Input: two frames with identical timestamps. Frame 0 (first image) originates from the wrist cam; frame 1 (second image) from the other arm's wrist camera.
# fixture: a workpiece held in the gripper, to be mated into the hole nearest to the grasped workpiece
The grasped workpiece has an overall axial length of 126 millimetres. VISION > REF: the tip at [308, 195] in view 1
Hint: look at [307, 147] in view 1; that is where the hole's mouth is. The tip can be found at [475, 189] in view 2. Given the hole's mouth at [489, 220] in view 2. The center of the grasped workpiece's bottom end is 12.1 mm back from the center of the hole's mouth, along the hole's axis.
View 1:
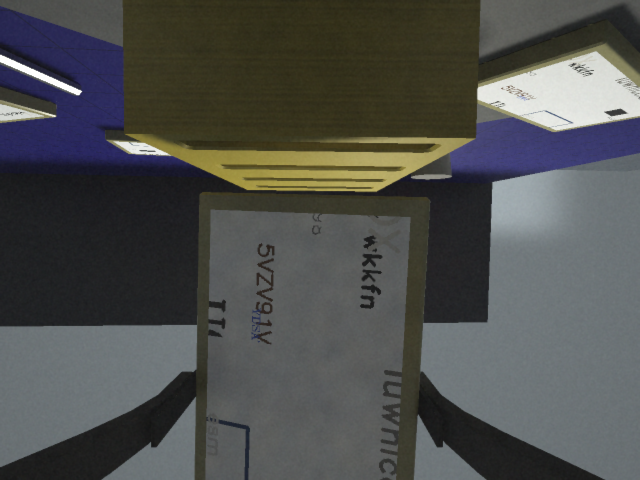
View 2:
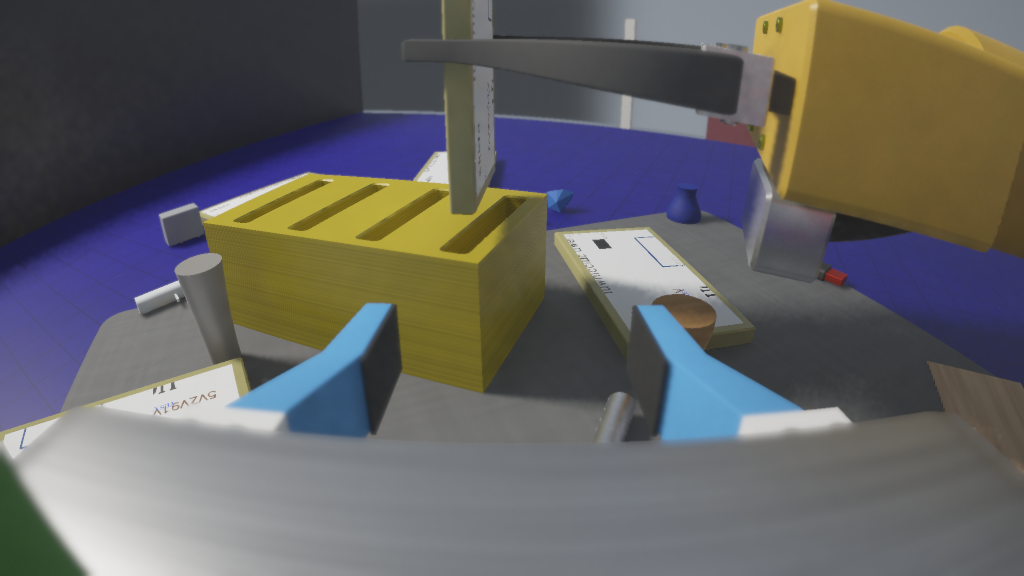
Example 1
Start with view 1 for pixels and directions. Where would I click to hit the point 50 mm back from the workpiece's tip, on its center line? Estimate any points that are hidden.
[302, 370]
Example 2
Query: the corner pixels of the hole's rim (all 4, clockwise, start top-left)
[174, 141], [440, 144], [428, 152], [188, 149]
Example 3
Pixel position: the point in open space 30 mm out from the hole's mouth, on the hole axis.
[306, 261]
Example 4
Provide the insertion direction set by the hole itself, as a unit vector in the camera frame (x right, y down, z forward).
[0.01, -1.00, -0.05]
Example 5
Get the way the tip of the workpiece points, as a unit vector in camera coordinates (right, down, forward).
[0.04, -1.00, -0.06]
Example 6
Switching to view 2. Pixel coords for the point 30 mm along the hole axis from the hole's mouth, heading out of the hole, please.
[487, 146]
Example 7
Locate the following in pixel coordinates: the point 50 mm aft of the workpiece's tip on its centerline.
[472, 61]
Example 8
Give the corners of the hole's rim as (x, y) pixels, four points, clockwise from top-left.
[439, 249], [506, 195], [527, 197], [466, 253]
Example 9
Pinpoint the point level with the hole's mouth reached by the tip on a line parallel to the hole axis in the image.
[476, 218]
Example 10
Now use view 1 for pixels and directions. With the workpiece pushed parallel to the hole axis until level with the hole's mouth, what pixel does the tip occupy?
[309, 151]
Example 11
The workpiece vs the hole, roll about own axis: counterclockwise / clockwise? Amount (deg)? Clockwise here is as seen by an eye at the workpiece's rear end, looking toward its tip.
counterclockwise, 15.8°
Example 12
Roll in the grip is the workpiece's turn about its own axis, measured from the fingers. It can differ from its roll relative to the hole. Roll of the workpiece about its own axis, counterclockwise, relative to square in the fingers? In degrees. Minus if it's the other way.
15.9
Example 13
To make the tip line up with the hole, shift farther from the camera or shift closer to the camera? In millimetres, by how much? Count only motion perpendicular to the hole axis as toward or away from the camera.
closer, 5.3 mm
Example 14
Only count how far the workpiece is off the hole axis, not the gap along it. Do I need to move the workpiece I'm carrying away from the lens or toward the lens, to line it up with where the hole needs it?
I need to move it toward the lens.
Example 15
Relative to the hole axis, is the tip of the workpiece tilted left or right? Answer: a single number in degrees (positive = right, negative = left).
1.5
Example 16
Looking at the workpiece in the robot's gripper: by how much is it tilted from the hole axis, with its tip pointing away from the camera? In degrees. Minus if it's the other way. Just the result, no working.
-1.1
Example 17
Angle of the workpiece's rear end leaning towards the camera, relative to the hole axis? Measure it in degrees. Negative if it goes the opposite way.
-1.1
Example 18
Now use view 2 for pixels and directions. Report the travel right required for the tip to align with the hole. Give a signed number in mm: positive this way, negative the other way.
5.0
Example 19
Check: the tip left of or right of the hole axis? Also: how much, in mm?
left, 5.0 mm
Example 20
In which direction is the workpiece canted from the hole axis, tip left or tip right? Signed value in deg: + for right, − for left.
0.3
